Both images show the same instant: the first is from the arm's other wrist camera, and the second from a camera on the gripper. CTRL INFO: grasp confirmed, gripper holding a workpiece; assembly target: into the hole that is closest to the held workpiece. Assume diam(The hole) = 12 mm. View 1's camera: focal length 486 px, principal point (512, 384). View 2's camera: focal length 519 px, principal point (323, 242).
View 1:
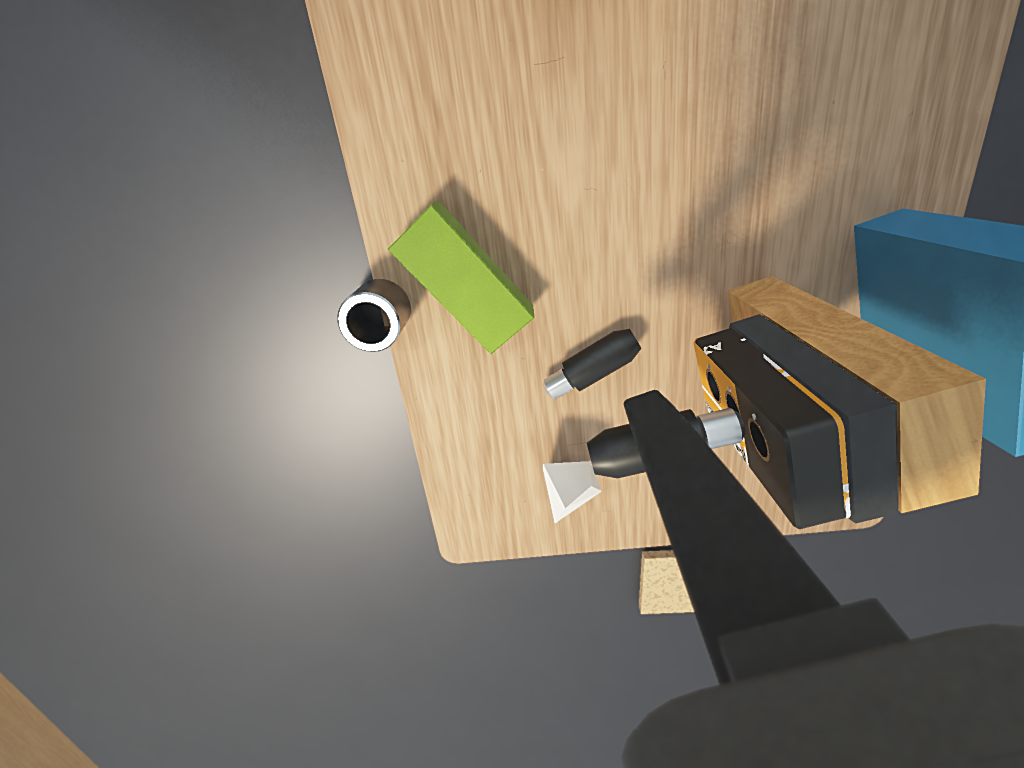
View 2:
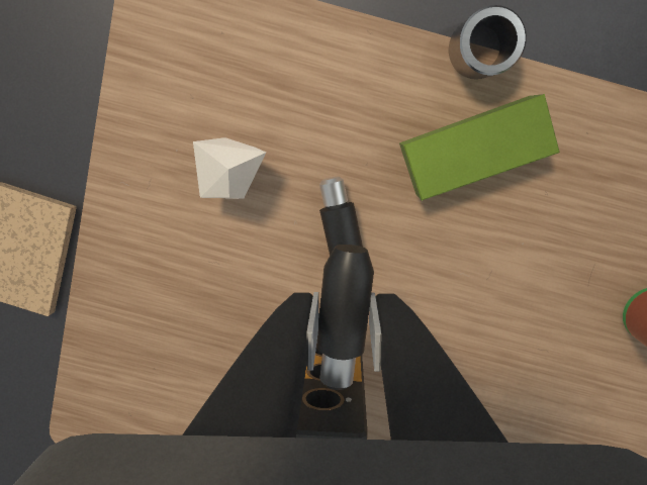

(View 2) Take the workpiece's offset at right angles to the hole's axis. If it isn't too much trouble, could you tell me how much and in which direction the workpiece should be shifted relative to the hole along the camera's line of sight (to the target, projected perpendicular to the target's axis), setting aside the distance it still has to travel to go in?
5 mm toward the camera

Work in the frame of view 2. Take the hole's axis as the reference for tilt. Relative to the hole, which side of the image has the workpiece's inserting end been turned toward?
Left

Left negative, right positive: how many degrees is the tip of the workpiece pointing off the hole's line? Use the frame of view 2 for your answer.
-3°

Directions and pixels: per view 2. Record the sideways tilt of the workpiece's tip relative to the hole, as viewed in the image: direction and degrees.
Left, 3°

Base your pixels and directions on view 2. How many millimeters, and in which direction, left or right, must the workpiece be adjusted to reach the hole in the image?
4 mm, left

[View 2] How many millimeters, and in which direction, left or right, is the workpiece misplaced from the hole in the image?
4 mm, right
